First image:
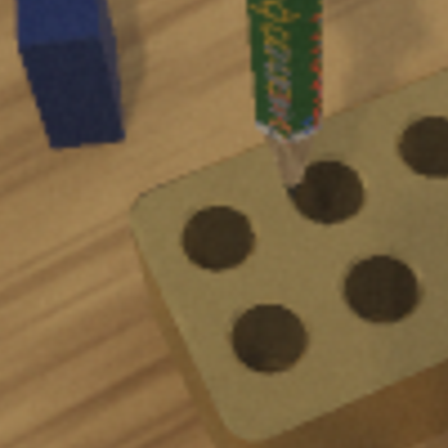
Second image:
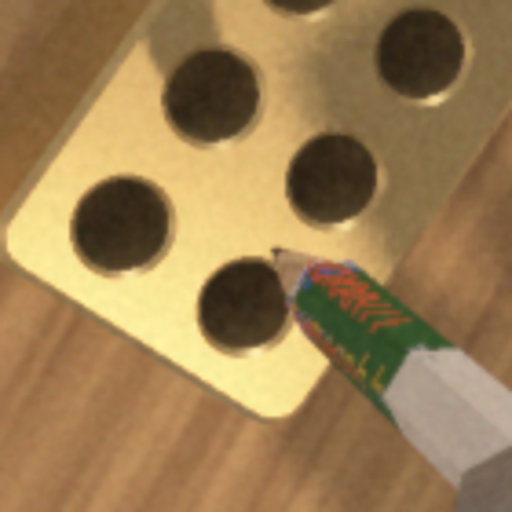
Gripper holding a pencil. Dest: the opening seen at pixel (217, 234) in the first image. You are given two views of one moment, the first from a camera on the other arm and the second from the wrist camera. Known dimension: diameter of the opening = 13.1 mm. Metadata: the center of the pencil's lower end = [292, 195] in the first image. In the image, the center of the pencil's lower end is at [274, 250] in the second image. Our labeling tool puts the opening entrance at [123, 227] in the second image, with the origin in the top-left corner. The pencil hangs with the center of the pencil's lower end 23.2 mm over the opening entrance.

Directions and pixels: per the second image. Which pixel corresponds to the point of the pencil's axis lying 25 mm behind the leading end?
[332, 302]
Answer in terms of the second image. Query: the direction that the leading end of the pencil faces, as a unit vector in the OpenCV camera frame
[-0.34, -0.18, 0.92]
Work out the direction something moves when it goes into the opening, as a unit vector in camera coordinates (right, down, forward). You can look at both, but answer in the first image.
[0.04, 0.40, 0.91]
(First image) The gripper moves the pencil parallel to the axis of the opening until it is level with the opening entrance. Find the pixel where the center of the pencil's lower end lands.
[295, 263]
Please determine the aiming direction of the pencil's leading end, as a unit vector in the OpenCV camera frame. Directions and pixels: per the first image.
[0.04, 0.40, 0.91]
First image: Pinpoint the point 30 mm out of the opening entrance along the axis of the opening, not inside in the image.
[204, 142]
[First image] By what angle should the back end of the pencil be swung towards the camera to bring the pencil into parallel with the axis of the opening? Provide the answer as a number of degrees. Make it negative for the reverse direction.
0.0
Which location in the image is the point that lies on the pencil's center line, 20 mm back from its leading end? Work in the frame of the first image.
[289, 126]
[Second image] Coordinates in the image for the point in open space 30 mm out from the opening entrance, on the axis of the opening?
[173, 284]
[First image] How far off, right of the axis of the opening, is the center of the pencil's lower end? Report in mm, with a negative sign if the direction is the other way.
13.2
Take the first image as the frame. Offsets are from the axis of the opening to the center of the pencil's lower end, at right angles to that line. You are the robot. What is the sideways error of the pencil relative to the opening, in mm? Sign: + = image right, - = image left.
+13.2 mm
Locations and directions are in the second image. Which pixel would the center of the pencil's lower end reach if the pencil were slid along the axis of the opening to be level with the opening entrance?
[229, 209]
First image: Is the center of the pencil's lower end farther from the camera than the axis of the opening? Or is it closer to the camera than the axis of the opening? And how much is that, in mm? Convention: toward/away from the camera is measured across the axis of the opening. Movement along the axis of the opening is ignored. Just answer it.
7.1 mm closer
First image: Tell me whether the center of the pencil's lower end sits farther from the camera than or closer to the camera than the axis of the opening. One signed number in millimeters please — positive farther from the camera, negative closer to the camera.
-7.1
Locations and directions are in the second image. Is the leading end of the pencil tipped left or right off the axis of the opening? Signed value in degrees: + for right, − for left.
0.0
